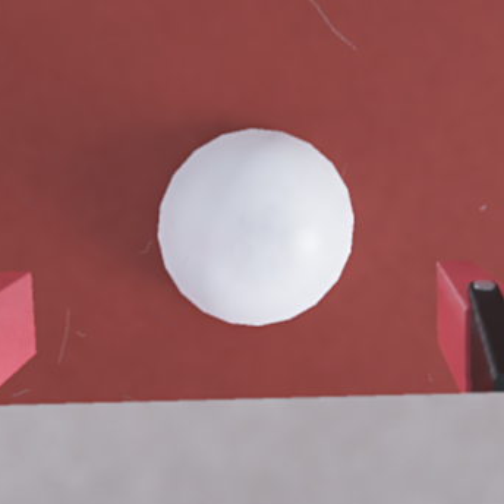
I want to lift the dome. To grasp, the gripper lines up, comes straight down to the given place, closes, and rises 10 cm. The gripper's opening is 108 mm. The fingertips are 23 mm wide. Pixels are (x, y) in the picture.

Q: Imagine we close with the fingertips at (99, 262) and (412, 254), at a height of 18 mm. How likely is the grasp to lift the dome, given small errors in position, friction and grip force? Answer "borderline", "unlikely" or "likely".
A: borderline
